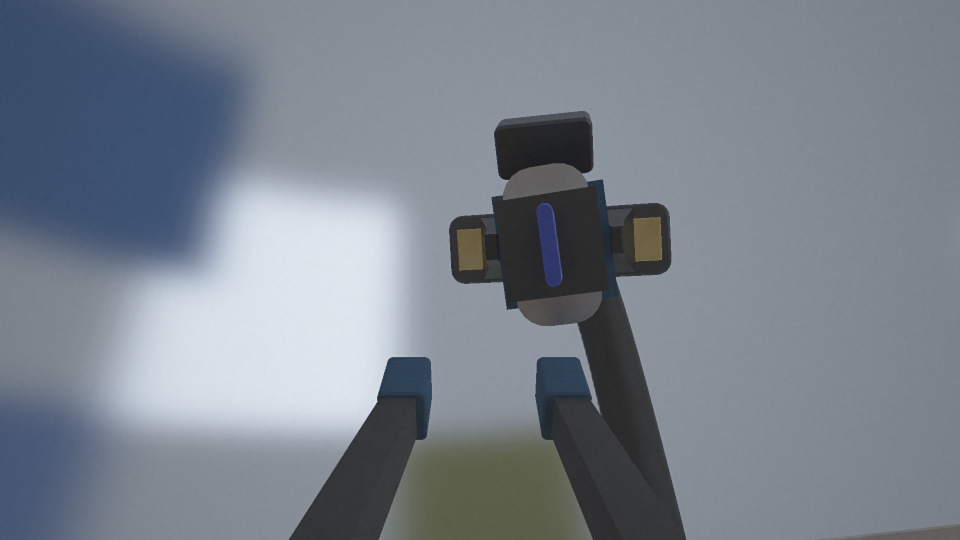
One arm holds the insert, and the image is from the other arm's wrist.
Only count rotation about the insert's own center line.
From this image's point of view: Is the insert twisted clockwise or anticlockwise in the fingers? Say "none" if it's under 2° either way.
Anticlockwise

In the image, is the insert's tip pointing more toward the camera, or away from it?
Toward

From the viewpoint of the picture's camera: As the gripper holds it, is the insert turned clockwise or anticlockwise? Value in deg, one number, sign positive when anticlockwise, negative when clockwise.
5
